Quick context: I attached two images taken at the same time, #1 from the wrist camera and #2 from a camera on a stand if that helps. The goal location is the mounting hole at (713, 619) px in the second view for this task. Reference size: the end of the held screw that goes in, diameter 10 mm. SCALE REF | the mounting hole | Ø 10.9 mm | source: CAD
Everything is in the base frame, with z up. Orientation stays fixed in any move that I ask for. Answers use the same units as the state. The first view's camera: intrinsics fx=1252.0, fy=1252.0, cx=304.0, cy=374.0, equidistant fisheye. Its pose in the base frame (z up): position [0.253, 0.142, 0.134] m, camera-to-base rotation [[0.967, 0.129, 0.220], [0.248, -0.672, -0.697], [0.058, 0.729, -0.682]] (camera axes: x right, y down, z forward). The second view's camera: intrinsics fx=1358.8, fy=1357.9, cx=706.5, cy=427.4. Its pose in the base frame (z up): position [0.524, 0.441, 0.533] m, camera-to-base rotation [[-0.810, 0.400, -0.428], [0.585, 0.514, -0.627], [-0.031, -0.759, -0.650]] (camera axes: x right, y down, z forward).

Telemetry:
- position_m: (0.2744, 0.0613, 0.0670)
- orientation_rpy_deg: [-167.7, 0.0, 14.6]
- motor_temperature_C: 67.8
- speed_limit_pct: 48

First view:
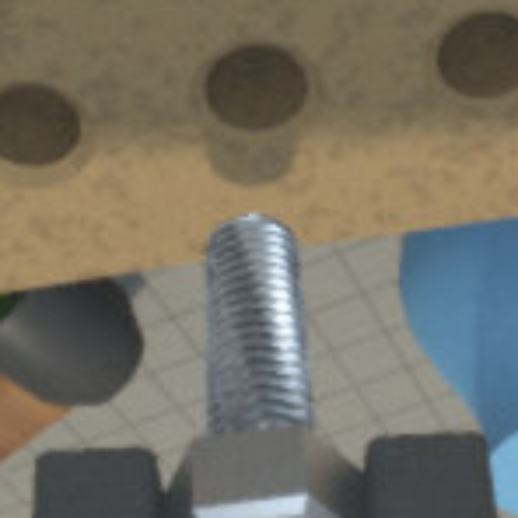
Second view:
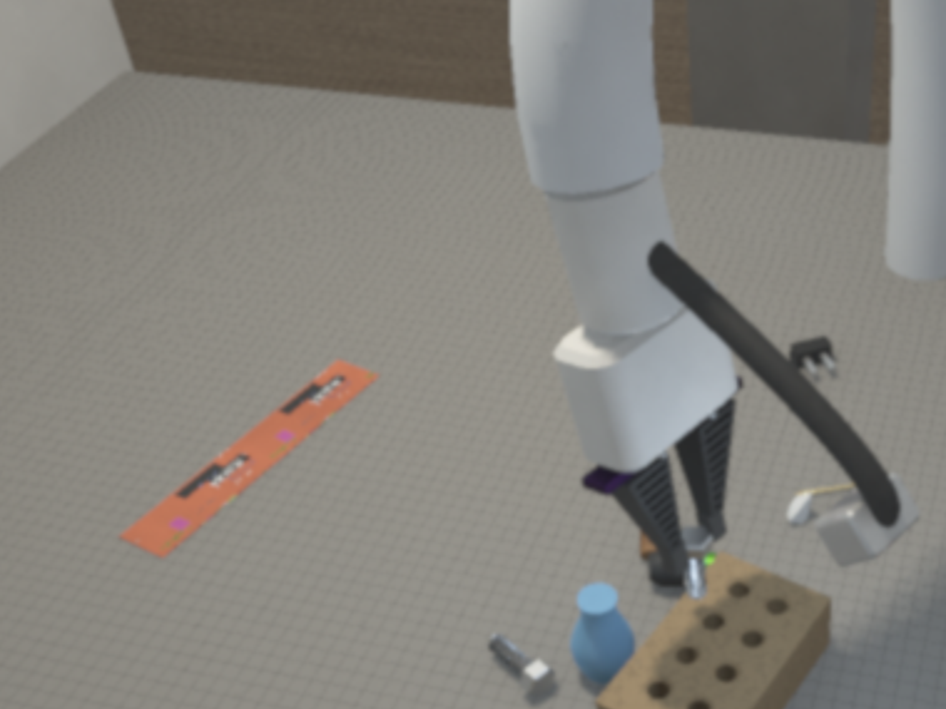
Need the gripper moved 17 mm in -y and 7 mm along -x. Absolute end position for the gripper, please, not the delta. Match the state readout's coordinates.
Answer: (0.2674, 0.0443, 0.0670)

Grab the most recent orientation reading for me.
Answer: [-167.7, 0.0, 14.6]
